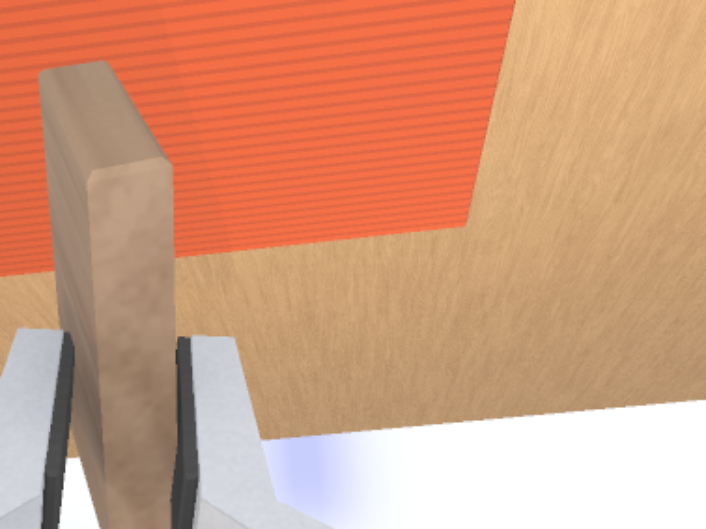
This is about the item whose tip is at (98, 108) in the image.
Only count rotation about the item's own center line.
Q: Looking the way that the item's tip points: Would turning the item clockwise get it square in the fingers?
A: no
